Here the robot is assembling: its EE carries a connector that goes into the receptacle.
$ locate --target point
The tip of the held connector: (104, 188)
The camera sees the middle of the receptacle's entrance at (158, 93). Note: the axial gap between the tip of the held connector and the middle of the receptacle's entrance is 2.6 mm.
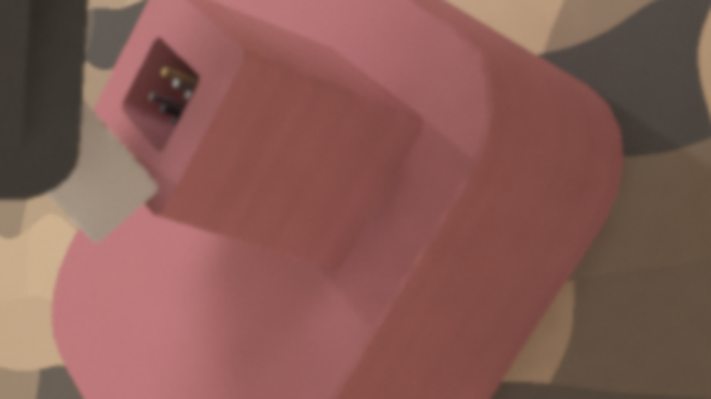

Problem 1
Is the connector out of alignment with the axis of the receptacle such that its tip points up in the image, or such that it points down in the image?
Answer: Down

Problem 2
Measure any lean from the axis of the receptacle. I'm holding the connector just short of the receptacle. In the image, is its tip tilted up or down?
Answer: Down

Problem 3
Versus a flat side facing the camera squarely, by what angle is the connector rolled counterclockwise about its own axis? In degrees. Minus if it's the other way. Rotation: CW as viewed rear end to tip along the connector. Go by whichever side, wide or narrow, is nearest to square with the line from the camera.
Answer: -1

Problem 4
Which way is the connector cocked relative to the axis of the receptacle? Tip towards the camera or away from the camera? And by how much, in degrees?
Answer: Away, 17 degrees

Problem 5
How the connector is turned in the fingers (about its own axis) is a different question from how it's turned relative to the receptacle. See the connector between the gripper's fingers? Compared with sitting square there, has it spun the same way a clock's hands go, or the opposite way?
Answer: It has spun the opposite way to a clock's hands, by 27°.

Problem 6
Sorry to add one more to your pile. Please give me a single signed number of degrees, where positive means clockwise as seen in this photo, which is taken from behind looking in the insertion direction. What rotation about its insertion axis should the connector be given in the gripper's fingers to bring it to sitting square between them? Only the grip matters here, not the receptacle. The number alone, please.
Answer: 27
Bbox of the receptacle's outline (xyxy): [119, 34, 202, 155]
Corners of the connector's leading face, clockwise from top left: (49, 188), (110, 134), (162, 189), (97, 247)
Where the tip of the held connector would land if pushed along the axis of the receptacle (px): (125, 195)
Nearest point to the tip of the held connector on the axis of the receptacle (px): (138, 86)
